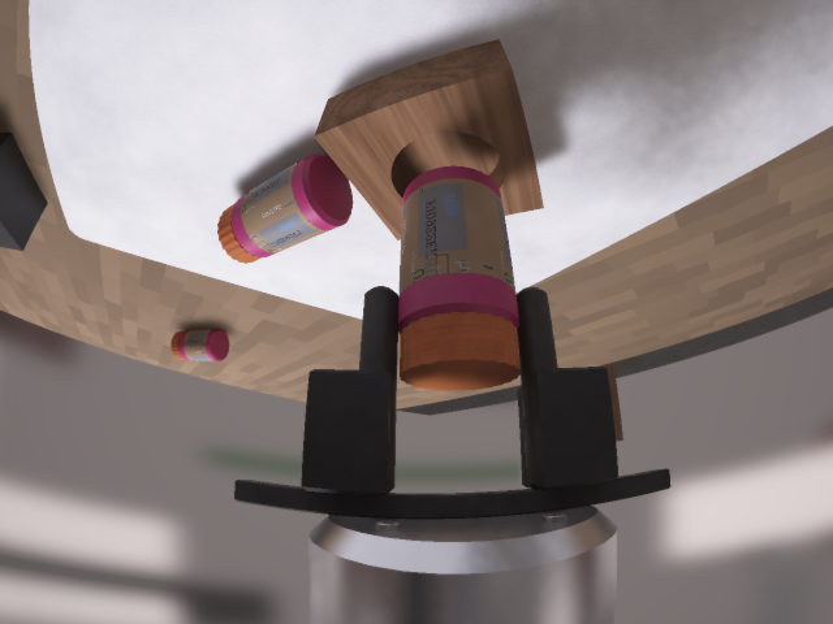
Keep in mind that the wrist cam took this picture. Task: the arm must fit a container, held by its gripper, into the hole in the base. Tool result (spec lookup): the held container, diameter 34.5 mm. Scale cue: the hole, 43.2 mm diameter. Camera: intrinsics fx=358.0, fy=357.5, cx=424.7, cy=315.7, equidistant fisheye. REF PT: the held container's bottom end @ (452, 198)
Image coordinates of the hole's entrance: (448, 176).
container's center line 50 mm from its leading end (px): (458, 329)
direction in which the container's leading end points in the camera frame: [0.00, -0.91, 0.41]
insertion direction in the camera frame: [0.00, -0.91, 0.41]
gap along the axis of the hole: 12.6 mm
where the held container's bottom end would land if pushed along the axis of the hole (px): (450, 174)

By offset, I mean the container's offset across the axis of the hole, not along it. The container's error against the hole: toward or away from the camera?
Toward

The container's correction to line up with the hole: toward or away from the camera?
Away

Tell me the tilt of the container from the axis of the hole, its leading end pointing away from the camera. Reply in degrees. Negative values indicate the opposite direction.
0
